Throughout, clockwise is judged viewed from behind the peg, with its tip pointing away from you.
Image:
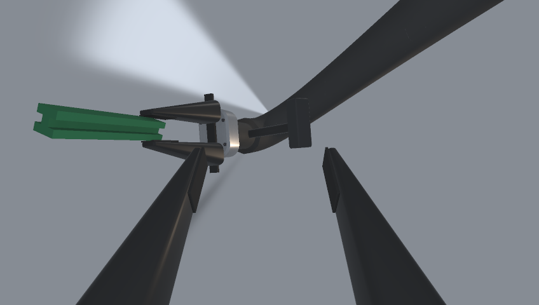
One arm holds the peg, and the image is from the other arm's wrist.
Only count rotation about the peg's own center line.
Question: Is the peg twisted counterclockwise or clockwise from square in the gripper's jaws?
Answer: Counterclockwise
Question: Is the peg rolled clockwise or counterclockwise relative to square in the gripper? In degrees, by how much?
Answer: 23° counterclockwise
